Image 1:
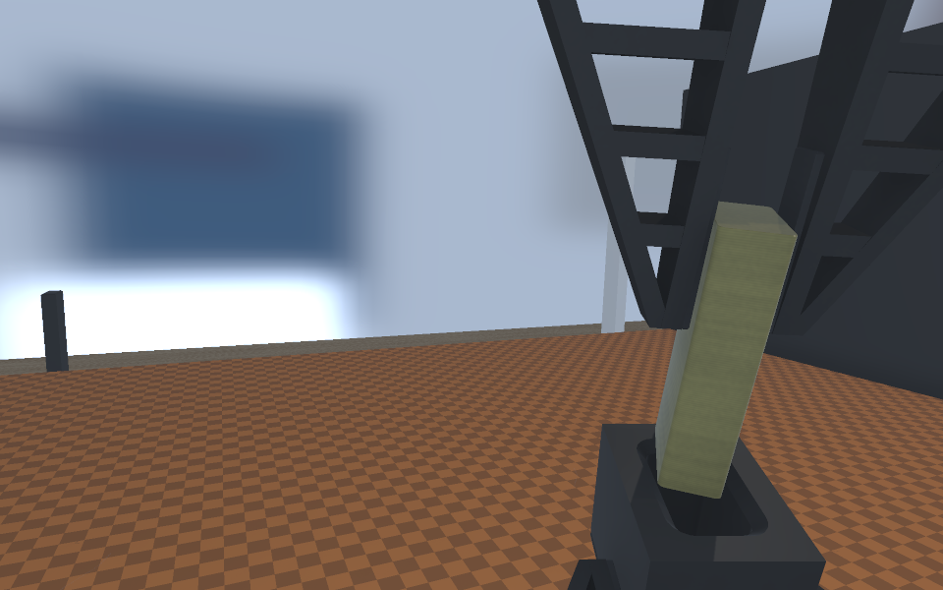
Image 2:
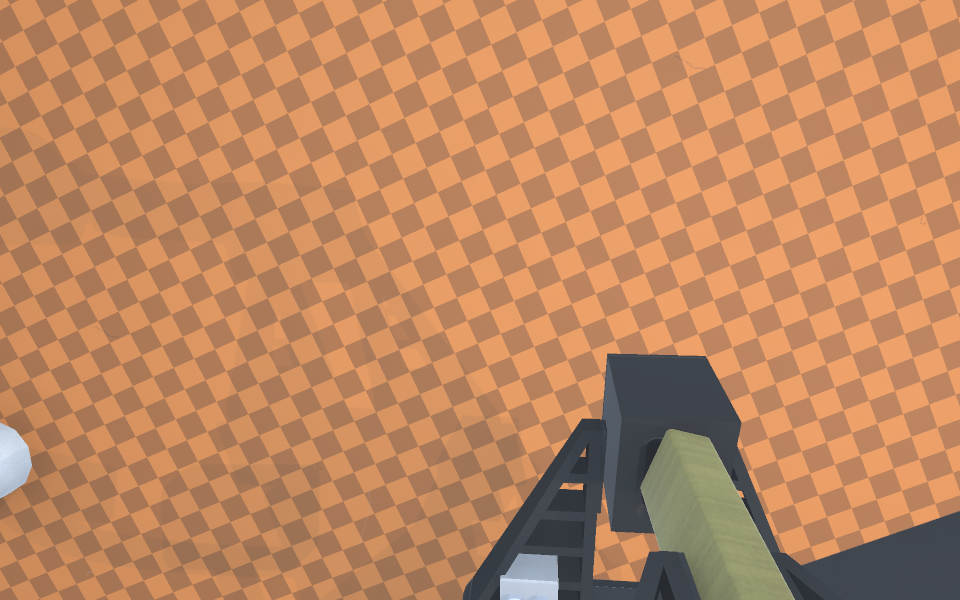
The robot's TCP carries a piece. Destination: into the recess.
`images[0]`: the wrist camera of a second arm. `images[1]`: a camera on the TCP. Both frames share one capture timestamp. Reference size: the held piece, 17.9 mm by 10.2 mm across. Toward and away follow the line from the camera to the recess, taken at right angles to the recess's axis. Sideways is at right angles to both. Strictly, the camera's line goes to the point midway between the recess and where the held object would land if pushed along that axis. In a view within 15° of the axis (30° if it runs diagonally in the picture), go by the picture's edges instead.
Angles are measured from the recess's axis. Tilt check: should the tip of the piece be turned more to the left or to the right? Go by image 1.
right
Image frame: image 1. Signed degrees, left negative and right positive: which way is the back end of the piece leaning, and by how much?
+3°
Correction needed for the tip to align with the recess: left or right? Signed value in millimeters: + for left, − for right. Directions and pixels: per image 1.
-2.4
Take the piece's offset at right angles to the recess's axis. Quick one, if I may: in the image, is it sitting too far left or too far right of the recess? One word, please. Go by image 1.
left
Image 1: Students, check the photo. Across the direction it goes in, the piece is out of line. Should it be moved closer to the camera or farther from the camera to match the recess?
Closer
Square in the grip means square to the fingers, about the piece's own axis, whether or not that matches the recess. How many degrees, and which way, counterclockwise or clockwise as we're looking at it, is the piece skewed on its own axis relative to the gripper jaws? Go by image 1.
15 degrees clockwise
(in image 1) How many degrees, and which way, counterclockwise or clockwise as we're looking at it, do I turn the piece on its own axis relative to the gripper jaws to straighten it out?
15 degrees counterclockwise
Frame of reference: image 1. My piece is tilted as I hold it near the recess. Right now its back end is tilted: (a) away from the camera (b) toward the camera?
a
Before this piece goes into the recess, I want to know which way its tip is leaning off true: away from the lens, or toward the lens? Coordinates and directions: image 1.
Toward the lens
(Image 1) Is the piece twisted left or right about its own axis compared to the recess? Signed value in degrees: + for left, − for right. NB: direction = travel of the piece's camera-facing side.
15
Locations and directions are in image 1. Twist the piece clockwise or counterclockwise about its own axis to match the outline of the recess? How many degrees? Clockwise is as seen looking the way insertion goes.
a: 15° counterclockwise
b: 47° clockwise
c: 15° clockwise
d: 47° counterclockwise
a
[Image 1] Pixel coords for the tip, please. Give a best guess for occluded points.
(685, 459)
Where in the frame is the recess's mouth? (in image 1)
(696, 481)
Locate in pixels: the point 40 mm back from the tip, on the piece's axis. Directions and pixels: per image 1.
(739, 247)
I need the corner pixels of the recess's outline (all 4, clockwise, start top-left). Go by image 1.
(644, 445), (709, 445), (759, 526), (680, 526)
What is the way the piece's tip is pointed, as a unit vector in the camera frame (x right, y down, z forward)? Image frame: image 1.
[-0.06, 0.92, 0.39]
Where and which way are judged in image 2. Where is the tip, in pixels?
(674, 464)
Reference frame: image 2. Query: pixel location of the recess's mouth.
(672, 480)
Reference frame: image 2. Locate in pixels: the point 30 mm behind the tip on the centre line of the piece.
(720, 576)
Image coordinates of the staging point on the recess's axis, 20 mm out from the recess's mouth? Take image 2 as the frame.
(693, 549)
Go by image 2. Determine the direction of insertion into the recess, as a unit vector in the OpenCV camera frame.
[0.09, -0.41, 0.91]
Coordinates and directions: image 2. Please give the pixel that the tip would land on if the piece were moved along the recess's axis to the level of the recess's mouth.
(673, 462)
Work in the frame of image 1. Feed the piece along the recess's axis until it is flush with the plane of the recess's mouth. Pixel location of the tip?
(684, 462)
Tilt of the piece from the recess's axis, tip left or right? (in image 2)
left
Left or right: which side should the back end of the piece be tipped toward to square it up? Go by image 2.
Left
